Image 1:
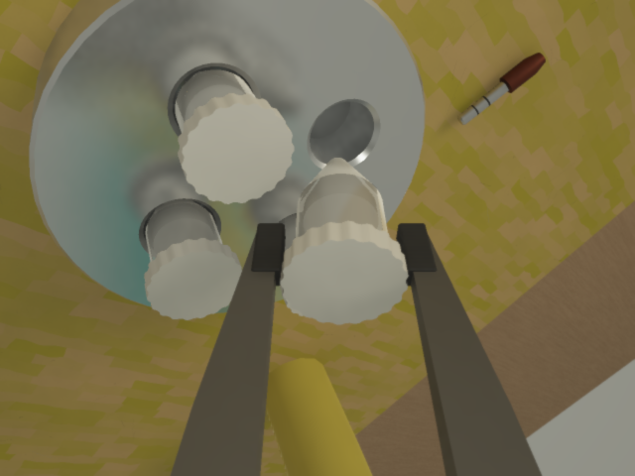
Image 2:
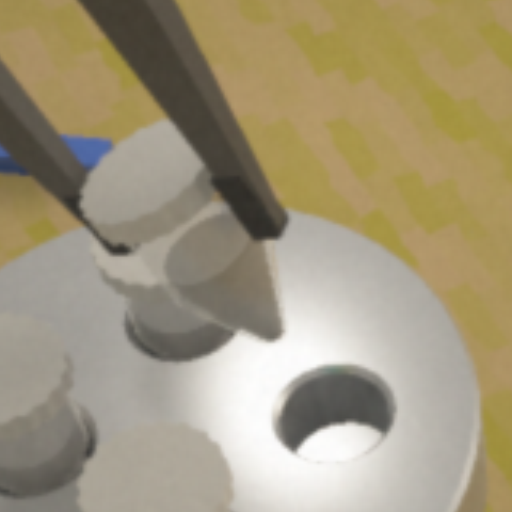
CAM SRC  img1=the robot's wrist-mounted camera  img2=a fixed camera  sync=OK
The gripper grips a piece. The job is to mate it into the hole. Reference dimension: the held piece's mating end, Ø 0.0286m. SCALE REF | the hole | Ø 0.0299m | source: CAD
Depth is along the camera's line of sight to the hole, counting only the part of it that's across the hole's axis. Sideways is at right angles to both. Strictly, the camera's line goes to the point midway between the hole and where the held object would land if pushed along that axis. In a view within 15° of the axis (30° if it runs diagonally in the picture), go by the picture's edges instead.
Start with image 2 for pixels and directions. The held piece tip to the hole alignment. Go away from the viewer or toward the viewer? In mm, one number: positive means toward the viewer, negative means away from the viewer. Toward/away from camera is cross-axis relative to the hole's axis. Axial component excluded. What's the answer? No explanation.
10.3
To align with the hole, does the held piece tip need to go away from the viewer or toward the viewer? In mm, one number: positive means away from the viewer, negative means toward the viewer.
-10.3
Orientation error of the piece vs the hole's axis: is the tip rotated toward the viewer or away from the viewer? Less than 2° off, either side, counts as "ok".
Toward
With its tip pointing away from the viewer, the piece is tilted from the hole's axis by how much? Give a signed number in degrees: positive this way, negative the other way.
-11
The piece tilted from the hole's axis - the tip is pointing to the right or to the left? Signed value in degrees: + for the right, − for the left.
19
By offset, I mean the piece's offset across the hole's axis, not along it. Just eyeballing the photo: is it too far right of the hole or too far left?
It's too far left.
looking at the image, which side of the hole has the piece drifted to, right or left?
left
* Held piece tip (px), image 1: x=337, y=165
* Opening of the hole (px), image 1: x=344, y=137
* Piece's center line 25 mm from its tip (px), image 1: x=339, y=207
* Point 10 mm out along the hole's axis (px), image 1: x=354, y=148
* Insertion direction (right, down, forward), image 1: [-0.37, -0.63, 0.68]
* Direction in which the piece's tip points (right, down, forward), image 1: [0.00, -0.68, 0.74]
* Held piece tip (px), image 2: x=275, y=336
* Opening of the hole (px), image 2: x=333, y=412
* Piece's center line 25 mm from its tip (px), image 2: x=224, y=270
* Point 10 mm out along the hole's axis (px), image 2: x=328, y=389
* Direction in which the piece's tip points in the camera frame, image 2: [0.35, 0.60, 0.72]
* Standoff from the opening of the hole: 23.8 mm
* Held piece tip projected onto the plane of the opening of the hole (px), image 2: x=290, y=391
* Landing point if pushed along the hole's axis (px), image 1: x=314, y=135
